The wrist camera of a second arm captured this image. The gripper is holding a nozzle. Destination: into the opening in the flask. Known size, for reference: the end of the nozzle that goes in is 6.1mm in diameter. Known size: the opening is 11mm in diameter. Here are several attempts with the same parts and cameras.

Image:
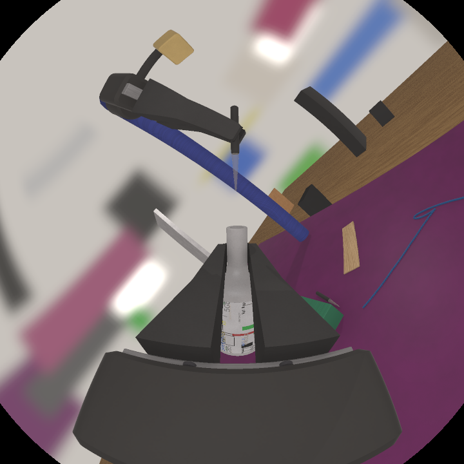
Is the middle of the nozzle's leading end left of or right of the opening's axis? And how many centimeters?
Left, 0.03 cm
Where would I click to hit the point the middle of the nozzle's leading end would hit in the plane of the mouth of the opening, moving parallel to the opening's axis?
[236, 226]
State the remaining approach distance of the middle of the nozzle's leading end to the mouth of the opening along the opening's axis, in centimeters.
2.91 cm

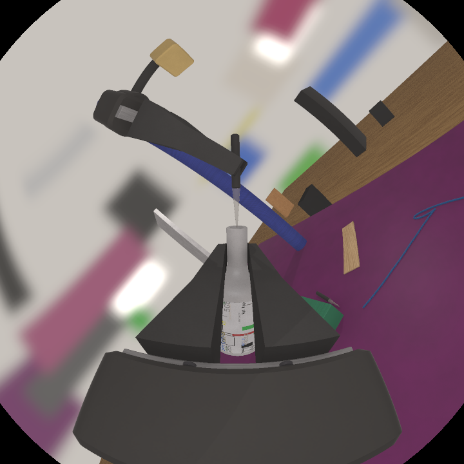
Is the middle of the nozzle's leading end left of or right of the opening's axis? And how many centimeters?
0.00 cm
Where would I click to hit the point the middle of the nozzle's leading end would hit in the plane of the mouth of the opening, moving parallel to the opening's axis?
[236, 227]
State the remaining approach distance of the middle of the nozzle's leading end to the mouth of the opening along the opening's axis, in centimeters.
0.01 cm

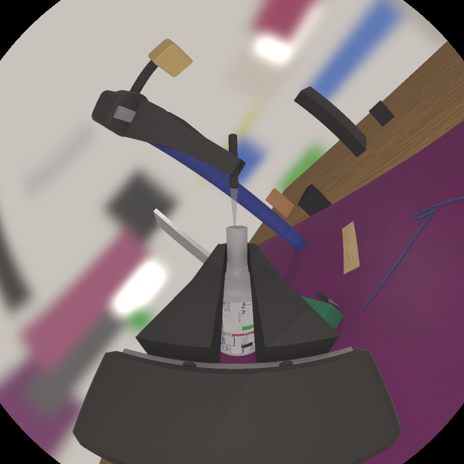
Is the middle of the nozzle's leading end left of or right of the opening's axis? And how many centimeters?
Left, 0.17 cm
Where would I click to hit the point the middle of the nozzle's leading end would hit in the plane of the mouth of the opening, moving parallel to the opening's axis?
[234, 227]
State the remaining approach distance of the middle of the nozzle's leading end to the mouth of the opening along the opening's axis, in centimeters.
0.02 cm

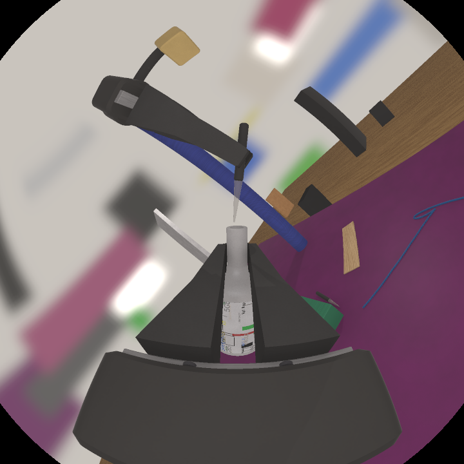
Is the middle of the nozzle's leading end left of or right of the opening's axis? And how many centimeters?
Left, 0.20 cm
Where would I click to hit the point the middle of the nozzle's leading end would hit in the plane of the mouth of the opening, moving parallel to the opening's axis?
[234, 229]
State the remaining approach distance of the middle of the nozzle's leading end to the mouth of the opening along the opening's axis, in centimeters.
0.57 cm

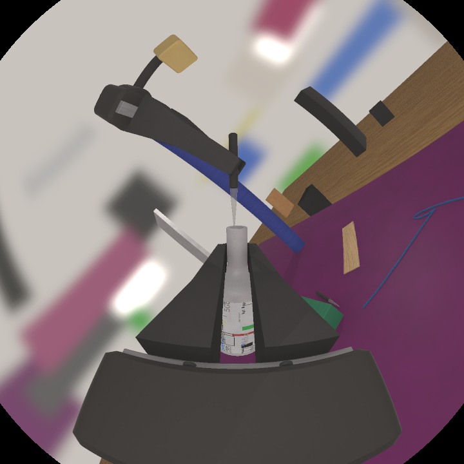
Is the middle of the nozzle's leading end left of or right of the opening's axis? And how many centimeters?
Left, 0.21 cm
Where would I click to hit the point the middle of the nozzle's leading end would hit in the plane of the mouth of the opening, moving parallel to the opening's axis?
[234, 226]
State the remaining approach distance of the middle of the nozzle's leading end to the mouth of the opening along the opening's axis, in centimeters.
0.05 cm

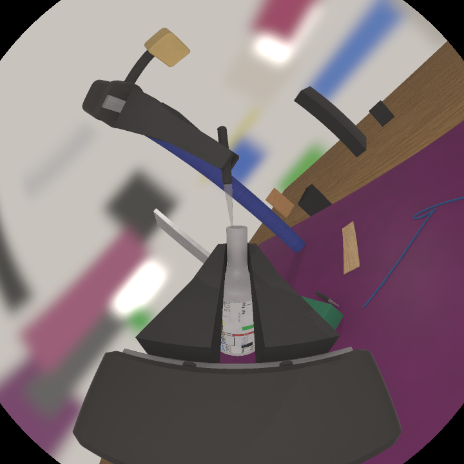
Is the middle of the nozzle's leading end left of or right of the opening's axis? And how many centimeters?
Left, 0.35 cm
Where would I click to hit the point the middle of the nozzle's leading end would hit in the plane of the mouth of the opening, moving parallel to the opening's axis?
[232, 230]
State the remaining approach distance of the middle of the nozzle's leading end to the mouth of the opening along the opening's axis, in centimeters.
0.27 cm

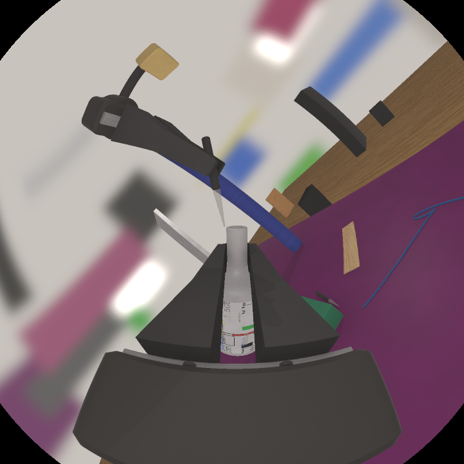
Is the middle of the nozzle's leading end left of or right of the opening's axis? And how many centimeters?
Left, 1.00 cm
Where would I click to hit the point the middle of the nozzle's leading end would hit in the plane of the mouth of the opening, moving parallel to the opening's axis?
[224, 226]
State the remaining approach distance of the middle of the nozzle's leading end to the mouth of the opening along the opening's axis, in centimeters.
0.03 cm

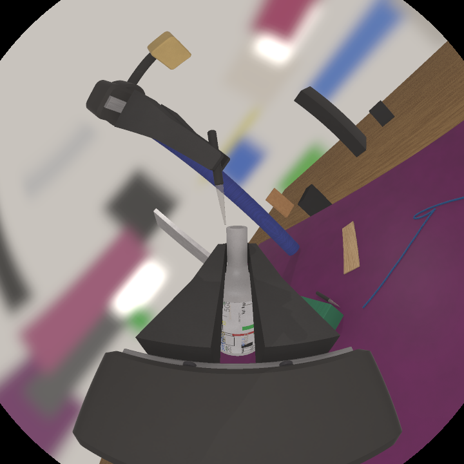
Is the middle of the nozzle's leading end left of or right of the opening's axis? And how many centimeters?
Left, 0.90 cm
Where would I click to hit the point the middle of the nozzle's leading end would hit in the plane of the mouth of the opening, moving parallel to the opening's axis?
[225, 228]
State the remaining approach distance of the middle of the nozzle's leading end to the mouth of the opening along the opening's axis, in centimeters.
0.30 cm
